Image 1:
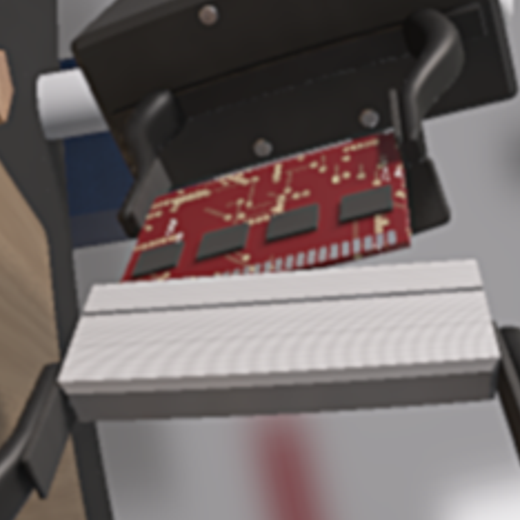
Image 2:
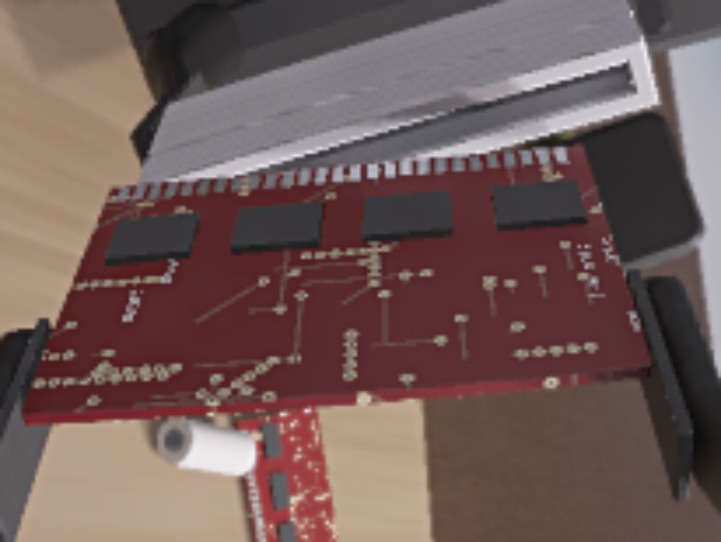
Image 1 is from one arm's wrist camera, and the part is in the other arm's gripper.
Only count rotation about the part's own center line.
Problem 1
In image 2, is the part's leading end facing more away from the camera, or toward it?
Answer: away
